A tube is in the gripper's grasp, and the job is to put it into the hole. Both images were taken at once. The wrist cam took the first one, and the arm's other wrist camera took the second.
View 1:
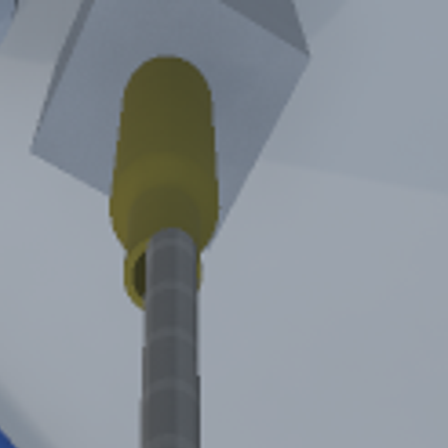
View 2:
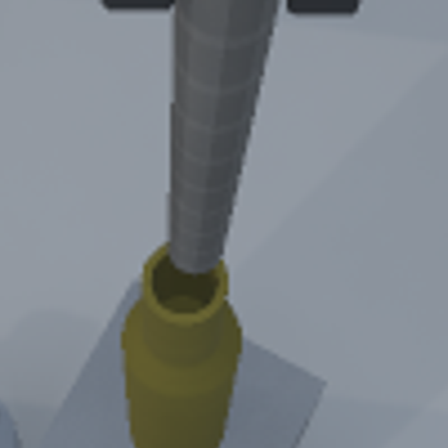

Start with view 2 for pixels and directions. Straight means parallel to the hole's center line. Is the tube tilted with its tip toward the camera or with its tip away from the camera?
It's tilted 7.1° with its tip away from the camera.
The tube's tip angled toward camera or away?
away
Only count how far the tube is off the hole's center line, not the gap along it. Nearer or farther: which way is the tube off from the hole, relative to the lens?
Farther
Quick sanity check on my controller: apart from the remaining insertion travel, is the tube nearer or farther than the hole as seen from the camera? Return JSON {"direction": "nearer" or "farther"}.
{"direction": "farther"}
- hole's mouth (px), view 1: (162, 277)
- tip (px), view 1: (171, 253)
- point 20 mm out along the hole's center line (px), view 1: (161, 316)
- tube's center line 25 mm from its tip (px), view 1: (171, 321)
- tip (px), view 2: (195, 246)
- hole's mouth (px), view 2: (184, 281)
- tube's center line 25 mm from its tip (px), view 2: (199, 218)
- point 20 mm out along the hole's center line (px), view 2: (186, 246)
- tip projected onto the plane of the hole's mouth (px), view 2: (195, 251)
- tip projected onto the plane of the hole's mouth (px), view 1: (171, 248)
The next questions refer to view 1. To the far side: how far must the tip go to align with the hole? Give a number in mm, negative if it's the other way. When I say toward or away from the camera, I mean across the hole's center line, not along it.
5.1
